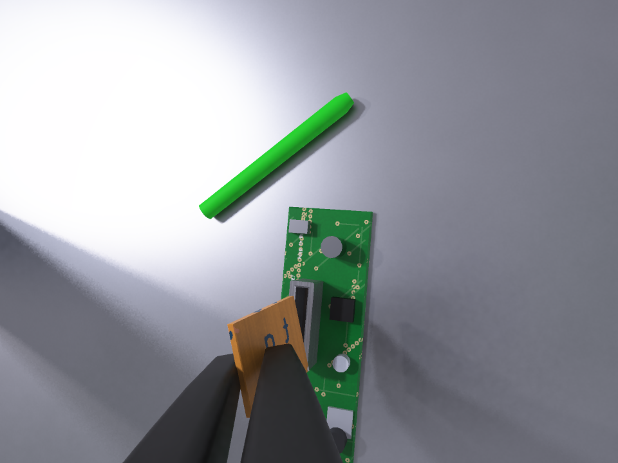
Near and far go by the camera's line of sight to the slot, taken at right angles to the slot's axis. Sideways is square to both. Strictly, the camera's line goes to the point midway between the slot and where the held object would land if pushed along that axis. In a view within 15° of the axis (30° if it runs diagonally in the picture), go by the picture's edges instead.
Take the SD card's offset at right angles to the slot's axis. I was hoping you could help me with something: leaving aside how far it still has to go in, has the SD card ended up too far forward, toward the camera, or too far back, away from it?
forward
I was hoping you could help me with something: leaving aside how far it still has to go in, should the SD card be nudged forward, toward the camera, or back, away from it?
back
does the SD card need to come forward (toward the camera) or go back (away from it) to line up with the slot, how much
back, 2.7 mm
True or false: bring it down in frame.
False
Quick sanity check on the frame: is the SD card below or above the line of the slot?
Below
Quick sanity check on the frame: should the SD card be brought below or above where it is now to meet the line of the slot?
Above
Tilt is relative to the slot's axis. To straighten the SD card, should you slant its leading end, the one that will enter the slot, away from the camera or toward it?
away
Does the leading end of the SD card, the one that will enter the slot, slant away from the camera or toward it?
toward
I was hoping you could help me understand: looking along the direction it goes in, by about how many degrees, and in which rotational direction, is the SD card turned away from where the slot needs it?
15.0° counterclockwise
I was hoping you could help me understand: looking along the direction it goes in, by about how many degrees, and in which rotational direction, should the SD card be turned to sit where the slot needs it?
15.0° clockwise
